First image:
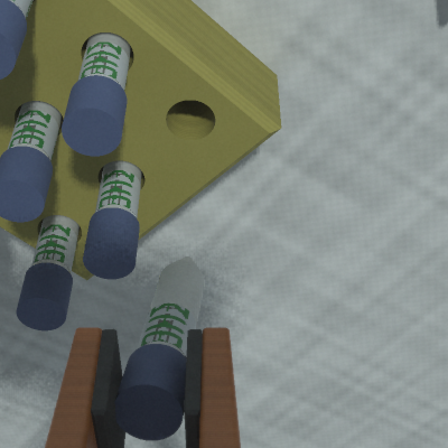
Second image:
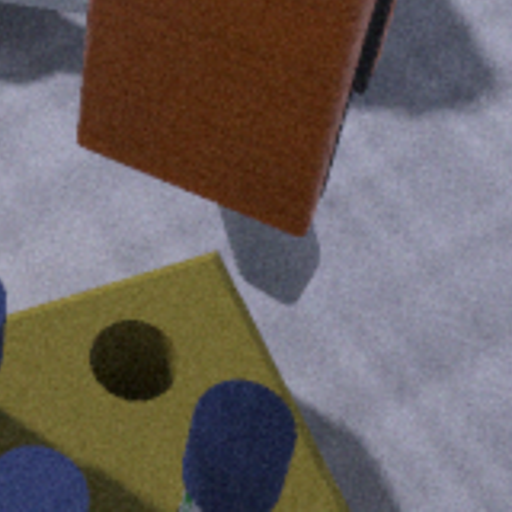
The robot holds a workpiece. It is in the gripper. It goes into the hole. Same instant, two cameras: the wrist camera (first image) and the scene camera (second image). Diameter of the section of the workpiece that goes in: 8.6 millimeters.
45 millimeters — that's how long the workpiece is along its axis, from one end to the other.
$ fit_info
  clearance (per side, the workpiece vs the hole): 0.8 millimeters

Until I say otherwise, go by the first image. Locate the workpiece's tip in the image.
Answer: [187, 261]
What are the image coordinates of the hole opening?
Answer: [190, 120]
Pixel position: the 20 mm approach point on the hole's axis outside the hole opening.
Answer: [187, 182]
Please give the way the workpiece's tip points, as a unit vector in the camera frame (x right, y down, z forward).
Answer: [0.09, -0.42, 0.91]
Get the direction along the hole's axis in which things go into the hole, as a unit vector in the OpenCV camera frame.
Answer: [0.00, -0.65, 0.76]
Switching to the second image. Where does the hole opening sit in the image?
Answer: [134, 360]
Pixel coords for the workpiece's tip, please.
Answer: [289, 296]
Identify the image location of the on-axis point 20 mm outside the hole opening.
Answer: [149, 267]
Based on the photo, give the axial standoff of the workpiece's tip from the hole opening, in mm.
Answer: 26.0
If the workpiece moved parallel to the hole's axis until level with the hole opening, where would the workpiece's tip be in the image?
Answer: [257, 416]
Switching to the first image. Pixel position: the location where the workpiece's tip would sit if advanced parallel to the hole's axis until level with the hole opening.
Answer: [191, 176]
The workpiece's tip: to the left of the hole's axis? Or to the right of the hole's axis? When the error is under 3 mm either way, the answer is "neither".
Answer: neither
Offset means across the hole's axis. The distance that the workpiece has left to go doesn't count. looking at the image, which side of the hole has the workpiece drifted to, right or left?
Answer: right
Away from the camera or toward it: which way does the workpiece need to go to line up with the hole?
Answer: toward
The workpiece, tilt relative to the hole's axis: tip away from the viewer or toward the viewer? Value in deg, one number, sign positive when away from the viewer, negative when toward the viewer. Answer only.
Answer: 15
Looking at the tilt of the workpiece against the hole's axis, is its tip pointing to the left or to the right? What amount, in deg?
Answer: 6° right
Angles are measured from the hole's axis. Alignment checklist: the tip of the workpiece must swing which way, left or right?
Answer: left
